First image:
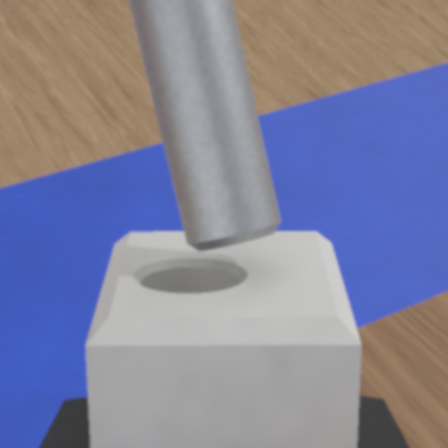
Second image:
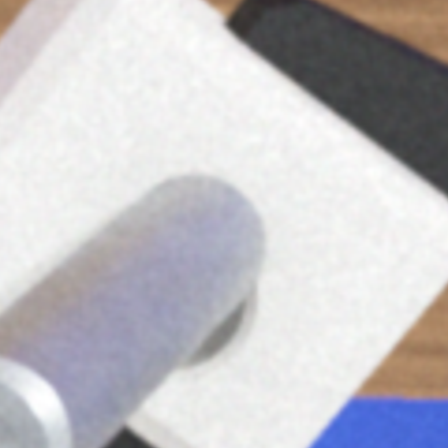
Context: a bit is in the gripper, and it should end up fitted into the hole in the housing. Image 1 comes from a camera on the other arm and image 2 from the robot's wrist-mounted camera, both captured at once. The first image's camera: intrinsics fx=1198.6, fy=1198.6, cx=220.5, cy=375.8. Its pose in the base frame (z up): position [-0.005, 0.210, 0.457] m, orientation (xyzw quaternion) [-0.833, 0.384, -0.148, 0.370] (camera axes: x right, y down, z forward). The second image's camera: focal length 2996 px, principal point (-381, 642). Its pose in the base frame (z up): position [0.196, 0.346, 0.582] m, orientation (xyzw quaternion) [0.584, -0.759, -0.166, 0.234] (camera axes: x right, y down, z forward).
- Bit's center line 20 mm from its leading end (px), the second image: (132, 303)
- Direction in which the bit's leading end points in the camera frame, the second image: [0.41, -0.34, 0.85]
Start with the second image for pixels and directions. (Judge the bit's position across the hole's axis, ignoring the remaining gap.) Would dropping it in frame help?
Yes
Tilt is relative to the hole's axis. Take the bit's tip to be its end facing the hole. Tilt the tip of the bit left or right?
Left
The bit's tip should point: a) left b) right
a
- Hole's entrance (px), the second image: (173, 302)
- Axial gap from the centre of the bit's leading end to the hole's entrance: 3.4 mm
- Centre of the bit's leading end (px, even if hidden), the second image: (198, 241)
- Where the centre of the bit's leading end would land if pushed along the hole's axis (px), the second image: (195, 233)
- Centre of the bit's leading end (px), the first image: (236, 242)
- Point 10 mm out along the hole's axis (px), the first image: (189, 192)
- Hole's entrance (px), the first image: (190, 275)
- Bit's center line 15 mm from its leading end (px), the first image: (207, 117)
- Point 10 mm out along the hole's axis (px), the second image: (182, 329)
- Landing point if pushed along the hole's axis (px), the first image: (236, 269)
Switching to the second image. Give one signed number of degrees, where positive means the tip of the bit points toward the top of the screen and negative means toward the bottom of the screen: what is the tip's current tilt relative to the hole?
3
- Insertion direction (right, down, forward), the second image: [0.11, -0.32, 0.94]
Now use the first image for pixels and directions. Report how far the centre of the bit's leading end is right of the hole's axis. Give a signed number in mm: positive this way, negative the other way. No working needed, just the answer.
5.5
